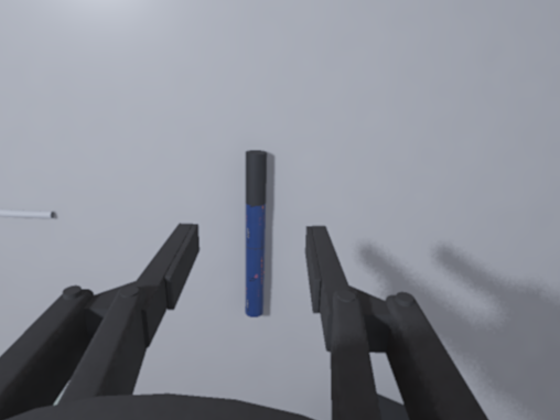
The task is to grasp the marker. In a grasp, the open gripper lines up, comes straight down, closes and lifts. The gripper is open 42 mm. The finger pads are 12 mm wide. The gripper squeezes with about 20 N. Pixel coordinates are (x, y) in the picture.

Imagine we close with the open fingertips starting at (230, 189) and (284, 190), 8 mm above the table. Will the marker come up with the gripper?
Yes.
